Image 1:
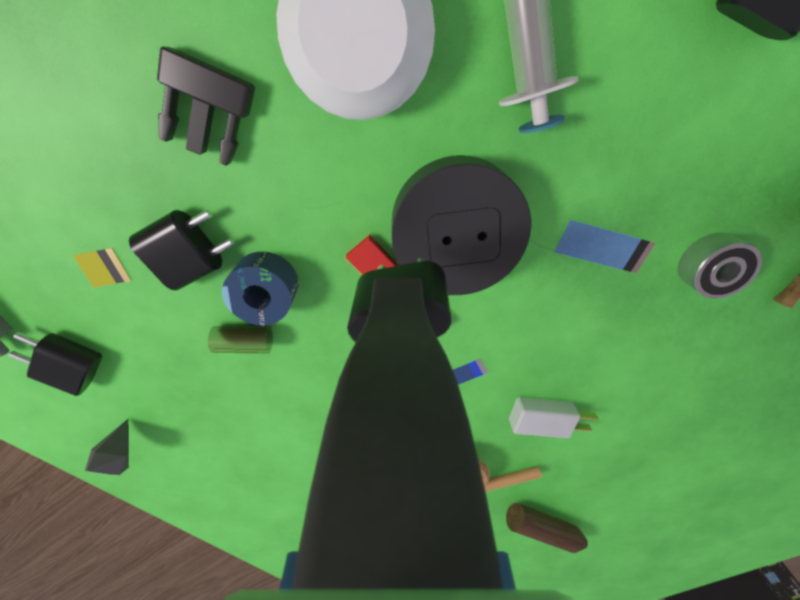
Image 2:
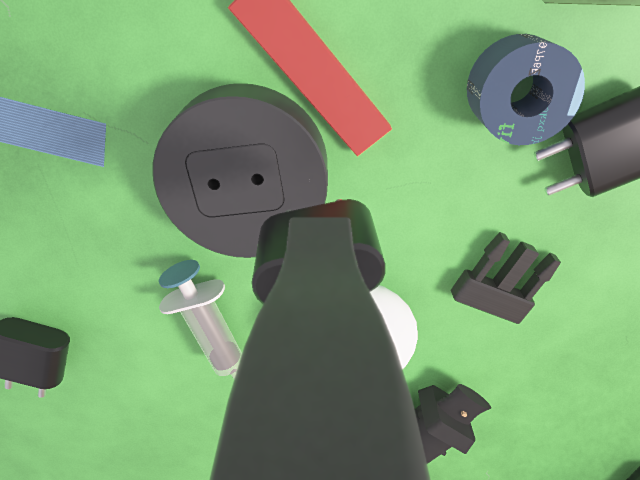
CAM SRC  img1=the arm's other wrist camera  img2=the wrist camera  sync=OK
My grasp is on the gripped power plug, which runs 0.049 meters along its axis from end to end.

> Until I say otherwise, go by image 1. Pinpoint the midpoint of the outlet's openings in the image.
(464,238)
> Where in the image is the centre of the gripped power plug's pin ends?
(401,265)
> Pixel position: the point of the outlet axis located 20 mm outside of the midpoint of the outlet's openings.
(470,253)
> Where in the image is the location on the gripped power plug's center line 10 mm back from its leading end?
(401,275)
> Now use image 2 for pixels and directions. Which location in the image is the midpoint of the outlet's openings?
(235,181)
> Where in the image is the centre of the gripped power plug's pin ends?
(314,208)
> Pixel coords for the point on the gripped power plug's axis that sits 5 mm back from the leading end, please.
(315,214)
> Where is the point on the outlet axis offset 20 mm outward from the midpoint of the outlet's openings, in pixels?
(227,202)
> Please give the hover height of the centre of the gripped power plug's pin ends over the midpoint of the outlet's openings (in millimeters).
28.6
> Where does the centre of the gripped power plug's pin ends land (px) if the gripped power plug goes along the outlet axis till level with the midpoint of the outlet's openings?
(316,178)
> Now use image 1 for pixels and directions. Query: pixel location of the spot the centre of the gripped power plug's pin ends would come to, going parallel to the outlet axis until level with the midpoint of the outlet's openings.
(400,241)
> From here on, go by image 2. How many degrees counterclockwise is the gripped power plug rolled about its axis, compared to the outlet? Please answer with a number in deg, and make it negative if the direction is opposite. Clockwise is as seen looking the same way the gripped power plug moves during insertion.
5
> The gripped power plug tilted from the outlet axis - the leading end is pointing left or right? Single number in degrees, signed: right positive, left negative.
-2
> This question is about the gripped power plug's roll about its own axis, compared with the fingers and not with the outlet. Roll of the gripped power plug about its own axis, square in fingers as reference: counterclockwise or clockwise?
Counterclockwise
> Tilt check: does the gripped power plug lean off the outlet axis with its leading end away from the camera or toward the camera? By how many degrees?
3 deg away
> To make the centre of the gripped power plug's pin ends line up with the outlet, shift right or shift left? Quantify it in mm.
33.0 mm left
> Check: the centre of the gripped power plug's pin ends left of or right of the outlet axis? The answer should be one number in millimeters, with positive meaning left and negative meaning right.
-33.0
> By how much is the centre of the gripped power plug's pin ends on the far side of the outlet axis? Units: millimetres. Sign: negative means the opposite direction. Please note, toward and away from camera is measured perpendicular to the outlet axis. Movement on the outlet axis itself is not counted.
-10.0
